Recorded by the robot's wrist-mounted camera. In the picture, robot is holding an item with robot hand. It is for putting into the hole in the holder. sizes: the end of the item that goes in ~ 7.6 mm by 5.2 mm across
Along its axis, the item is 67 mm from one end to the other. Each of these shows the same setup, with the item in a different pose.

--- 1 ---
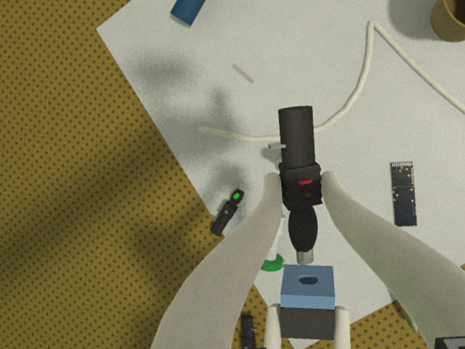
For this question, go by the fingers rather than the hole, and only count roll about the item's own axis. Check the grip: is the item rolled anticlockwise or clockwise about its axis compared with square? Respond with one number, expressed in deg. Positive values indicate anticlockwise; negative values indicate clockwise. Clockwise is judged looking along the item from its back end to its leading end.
15

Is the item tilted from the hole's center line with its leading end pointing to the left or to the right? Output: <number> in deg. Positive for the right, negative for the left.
4

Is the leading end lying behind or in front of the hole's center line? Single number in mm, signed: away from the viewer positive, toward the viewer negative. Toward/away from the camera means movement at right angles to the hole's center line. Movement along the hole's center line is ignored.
-1

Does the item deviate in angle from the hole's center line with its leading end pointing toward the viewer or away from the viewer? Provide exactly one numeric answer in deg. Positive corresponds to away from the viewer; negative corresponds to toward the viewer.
-2

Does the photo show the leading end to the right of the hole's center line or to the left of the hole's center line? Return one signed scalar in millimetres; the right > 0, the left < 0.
-1

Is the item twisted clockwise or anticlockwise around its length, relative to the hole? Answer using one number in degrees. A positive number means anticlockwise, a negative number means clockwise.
22

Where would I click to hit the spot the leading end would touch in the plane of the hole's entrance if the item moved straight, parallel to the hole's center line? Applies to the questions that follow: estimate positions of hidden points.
[305, 281]

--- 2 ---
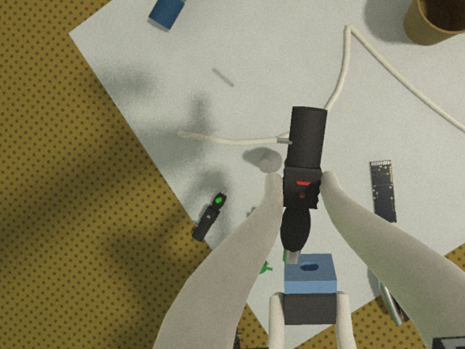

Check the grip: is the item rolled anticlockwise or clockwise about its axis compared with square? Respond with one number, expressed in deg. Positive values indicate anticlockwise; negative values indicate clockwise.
0

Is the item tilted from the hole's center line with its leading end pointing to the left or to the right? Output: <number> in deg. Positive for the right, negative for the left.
-6

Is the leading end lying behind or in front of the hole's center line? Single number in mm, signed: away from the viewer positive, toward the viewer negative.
-7

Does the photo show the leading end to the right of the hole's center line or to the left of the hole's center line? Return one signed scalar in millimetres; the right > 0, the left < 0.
-8

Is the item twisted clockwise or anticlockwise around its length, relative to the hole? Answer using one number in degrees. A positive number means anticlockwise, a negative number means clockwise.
2

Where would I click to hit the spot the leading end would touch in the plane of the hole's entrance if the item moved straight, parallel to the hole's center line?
[291, 276]

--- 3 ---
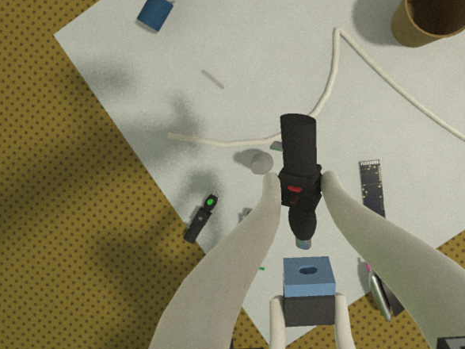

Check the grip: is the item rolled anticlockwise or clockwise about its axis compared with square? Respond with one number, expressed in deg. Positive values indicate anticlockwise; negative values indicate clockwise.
-26

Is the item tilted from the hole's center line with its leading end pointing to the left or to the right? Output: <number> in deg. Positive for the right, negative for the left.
2

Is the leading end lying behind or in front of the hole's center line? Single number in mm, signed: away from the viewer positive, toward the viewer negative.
0

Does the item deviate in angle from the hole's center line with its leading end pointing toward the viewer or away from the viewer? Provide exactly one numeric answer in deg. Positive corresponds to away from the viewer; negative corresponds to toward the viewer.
17

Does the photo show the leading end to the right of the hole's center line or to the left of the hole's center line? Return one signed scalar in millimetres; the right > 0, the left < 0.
-2

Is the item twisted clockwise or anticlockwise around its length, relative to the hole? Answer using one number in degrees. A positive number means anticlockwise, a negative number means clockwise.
-26

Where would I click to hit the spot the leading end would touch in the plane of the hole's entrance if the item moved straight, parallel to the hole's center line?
[303, 270]

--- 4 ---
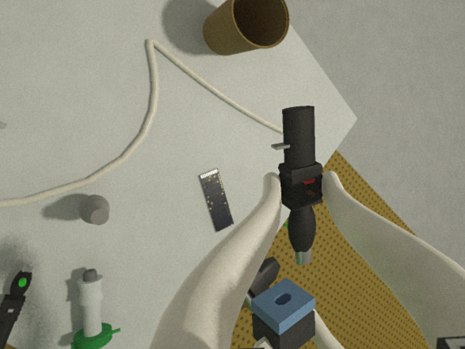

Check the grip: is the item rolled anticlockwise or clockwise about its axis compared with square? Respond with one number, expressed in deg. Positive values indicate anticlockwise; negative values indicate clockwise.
27

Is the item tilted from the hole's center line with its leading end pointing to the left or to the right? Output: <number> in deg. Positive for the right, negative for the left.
1

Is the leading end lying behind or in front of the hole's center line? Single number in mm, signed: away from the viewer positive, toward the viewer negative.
-10

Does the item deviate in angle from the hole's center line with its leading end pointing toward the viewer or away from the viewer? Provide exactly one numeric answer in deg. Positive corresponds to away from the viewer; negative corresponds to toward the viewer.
-2

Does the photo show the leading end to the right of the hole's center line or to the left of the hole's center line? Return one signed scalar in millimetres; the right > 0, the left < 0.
10

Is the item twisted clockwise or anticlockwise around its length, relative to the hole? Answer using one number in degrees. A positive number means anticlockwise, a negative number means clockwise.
-13

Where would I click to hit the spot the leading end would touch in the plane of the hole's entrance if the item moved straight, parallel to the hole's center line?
[303, 313]

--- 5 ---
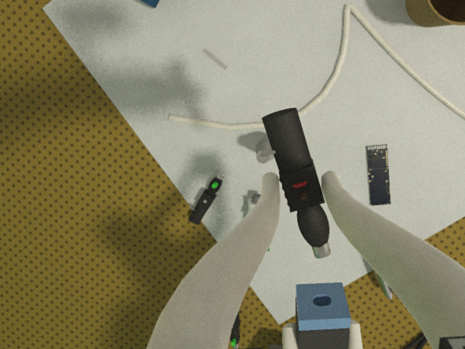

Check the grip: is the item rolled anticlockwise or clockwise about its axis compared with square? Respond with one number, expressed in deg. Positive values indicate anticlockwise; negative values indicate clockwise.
-1

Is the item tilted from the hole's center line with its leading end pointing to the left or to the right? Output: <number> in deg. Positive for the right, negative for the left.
17

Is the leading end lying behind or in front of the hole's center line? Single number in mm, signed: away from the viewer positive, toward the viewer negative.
1

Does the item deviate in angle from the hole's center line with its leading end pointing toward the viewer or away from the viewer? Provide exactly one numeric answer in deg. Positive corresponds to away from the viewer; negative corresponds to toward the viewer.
-1

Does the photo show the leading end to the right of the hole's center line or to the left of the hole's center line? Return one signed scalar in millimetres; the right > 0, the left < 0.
-1

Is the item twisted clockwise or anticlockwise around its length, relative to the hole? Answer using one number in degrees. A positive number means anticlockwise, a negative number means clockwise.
0

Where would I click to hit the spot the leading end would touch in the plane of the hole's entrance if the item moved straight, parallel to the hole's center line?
[320, 297]

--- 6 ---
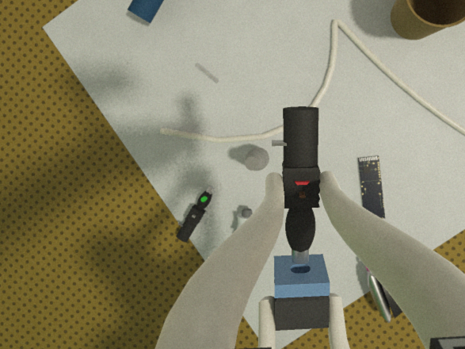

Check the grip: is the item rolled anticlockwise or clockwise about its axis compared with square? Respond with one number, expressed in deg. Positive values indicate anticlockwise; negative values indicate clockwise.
0

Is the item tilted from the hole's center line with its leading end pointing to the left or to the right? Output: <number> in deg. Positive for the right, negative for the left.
0

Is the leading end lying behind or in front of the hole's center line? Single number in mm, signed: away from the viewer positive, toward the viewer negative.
0

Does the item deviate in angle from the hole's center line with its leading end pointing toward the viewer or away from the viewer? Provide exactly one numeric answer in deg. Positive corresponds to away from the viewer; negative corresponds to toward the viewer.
0

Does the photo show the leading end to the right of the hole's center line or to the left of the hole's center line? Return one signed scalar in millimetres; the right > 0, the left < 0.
0

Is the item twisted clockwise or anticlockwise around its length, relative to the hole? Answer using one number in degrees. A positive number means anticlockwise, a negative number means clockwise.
0

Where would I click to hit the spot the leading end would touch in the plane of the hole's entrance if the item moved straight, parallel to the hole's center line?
[300, 268]

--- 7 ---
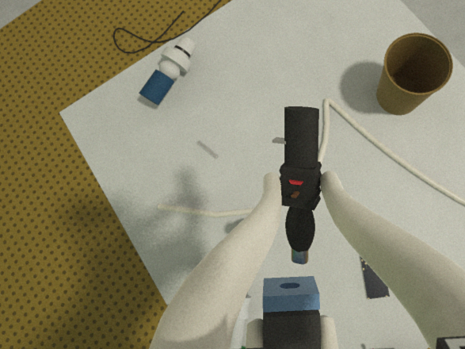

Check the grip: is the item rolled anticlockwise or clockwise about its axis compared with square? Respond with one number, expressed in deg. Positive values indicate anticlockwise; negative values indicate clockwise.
-22

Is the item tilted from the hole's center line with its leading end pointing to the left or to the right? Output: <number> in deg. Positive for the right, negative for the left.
-1

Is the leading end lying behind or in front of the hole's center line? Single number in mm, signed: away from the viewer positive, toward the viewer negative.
2

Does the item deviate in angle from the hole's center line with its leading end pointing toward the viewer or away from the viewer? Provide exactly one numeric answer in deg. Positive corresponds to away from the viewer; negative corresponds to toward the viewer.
18

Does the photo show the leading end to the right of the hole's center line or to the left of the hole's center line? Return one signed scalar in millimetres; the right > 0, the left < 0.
4

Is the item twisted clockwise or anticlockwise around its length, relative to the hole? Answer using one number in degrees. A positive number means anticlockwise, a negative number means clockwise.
-22

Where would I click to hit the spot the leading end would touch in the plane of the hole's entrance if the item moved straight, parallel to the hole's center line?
[300, 283]

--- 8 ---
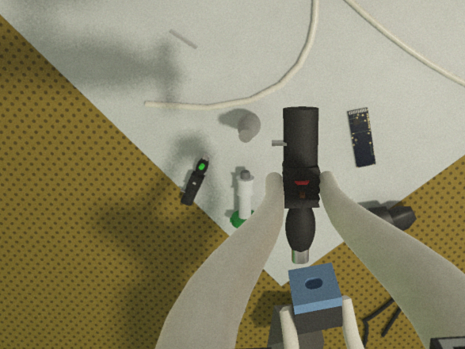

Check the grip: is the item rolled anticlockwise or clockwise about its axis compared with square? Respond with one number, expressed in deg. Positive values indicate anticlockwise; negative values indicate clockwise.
0

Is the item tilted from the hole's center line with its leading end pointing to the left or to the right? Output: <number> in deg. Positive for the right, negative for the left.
-5

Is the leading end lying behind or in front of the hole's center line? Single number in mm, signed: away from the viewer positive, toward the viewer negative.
-8

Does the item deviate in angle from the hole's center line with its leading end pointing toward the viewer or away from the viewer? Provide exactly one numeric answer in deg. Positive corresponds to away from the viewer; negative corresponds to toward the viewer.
-15

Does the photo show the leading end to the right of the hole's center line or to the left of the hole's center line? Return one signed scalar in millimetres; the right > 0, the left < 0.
-5

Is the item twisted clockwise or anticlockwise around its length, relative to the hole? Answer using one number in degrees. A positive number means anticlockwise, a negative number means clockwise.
-4

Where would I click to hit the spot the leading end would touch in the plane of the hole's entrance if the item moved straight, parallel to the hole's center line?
[304, 298]
